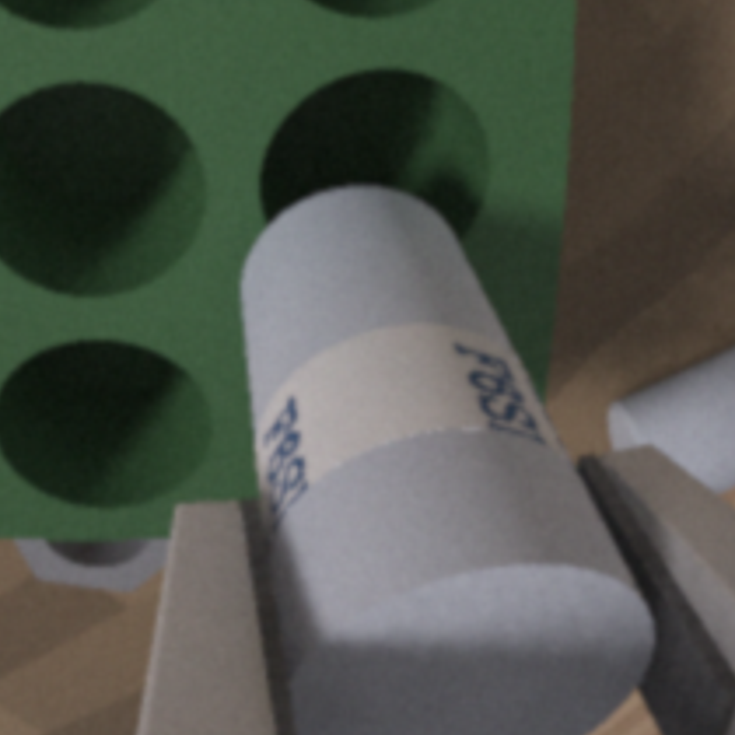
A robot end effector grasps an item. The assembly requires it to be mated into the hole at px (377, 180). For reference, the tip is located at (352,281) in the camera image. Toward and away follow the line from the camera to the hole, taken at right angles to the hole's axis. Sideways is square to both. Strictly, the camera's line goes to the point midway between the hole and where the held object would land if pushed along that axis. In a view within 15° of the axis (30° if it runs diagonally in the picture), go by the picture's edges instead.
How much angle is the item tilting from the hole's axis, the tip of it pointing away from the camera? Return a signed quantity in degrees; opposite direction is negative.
0

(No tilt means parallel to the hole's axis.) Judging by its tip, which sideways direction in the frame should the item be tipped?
Left

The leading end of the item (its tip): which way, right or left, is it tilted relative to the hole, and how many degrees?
Right, 2°

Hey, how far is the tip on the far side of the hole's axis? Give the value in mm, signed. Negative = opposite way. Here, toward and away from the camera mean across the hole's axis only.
11.9

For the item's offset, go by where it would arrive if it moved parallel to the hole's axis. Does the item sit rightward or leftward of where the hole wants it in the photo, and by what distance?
Leftward, 8.1 mm

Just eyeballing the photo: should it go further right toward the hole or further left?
It should go further right.
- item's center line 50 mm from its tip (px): (427,535)
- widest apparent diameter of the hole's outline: 238 px
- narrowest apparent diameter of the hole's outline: 207 px
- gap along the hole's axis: 0.6 mm
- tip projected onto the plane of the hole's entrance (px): (351,279)
